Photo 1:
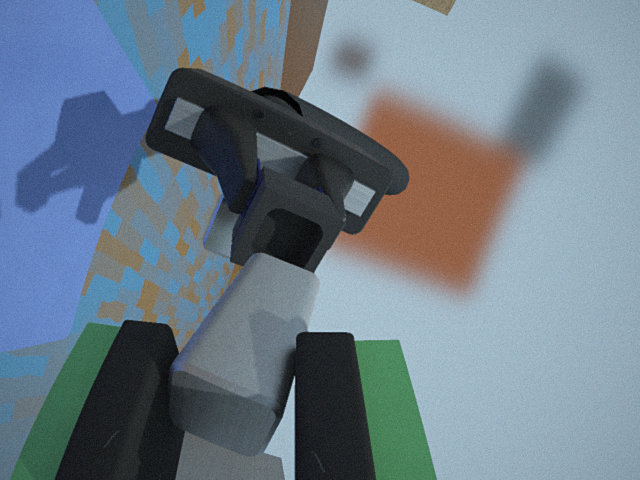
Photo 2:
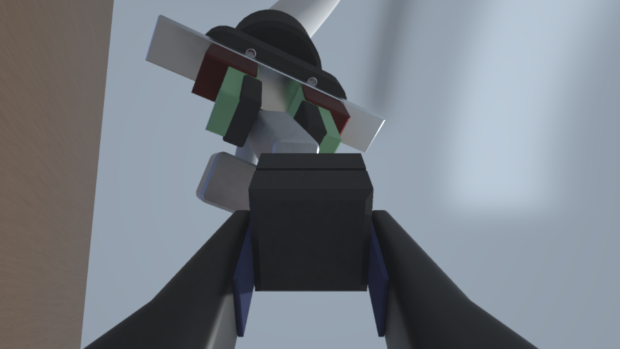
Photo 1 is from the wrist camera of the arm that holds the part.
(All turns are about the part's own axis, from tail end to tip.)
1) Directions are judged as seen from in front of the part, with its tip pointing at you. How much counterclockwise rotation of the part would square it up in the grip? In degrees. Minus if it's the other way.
-17

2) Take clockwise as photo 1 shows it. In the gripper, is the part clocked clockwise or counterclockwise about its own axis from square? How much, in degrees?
Clockwise, 17°

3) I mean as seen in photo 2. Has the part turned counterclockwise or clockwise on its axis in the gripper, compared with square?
Counterclockwise

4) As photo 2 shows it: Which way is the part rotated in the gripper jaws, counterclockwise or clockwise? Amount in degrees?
Counterclockwise, 17°
